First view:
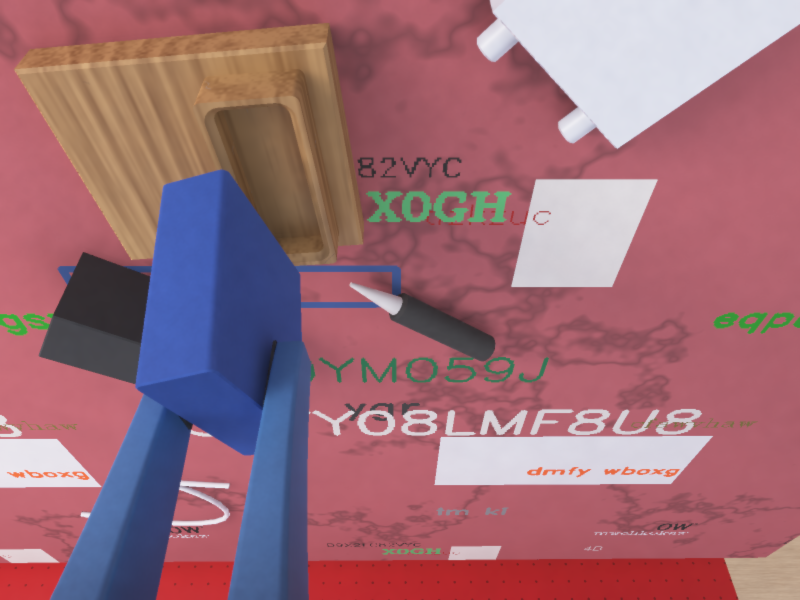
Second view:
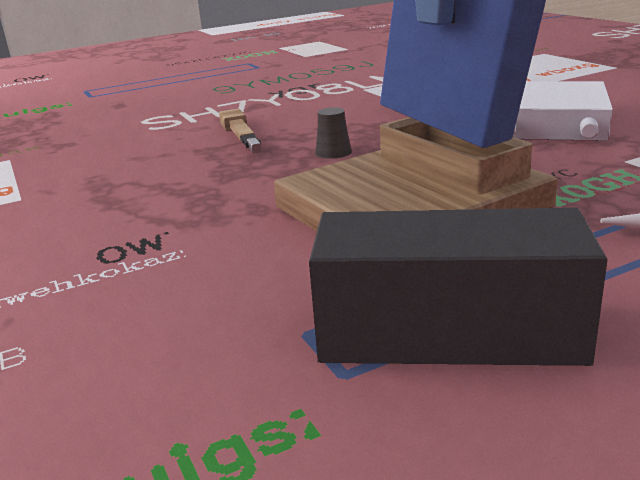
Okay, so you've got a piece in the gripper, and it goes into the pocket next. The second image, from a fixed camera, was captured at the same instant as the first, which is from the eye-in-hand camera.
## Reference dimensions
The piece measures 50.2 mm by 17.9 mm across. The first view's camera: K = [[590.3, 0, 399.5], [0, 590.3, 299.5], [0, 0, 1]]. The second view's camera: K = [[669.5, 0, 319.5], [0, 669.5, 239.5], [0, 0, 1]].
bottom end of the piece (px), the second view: [443, 120]
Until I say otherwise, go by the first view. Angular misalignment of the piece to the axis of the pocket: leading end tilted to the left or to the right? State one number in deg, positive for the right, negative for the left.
-8
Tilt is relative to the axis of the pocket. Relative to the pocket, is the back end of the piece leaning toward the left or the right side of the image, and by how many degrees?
Toward the right side, 8 degrees
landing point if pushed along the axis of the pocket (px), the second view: [442, 143]
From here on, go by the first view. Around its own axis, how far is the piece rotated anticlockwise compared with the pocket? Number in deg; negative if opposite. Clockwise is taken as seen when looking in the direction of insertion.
9
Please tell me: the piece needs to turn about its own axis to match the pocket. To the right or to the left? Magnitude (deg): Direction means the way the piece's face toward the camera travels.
right, 9 deg
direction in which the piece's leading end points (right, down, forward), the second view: [-0.08, 0.86, 0.51]
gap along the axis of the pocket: 8.8 mm
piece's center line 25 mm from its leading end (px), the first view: [236, 310]
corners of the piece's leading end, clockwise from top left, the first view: [162, 185], [225, 168], [300, 275], [250, 287]
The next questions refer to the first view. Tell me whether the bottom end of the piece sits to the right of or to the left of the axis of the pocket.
left
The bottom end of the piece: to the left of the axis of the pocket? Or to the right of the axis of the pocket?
left
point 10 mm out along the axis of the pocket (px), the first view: [268, 217]
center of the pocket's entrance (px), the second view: [451, 133]
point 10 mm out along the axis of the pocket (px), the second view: [451, 108]
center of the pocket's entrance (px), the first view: [273, 194]
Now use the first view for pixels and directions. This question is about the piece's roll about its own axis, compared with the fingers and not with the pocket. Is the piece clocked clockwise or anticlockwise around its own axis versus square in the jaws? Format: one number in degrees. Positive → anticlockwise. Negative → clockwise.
9
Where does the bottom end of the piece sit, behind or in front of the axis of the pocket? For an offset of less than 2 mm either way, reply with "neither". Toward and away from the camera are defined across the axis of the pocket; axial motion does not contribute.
behind
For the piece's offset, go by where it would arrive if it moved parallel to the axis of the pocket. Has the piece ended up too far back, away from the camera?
Yes
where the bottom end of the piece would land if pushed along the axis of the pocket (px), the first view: [244, 214]
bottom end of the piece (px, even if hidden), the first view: [239, 235]
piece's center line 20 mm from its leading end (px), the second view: [453, 67]
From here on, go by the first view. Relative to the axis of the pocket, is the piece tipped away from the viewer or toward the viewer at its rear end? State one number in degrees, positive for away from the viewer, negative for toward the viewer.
5
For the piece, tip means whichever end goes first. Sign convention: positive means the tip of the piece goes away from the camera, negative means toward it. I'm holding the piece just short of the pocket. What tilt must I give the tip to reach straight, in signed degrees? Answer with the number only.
5
